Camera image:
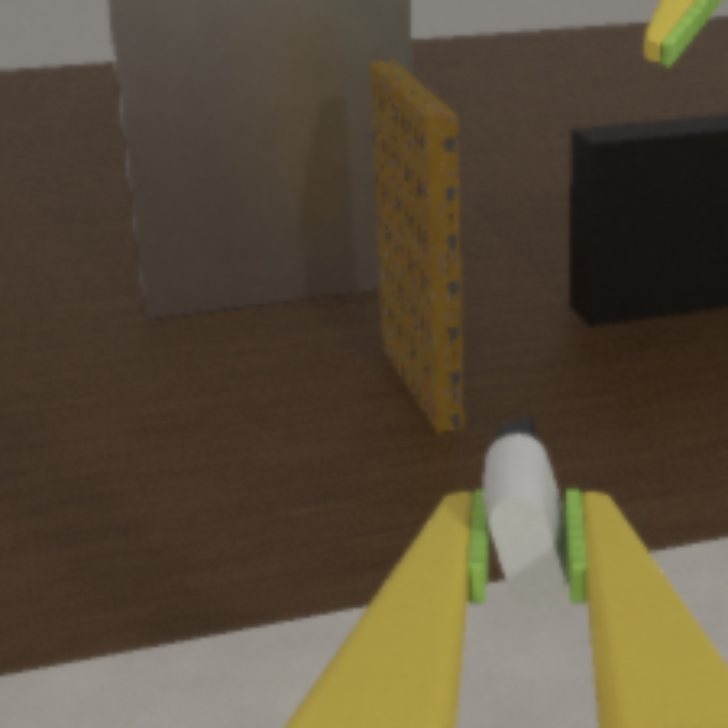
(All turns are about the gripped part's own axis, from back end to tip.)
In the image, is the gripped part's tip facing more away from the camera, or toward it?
Away
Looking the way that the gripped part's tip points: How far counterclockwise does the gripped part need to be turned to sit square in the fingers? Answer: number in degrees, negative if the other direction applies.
-16
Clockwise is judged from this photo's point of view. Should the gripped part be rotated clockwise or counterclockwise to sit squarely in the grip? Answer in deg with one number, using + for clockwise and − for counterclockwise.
16
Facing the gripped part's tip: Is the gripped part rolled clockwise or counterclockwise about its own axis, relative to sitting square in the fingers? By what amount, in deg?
16° clockwise
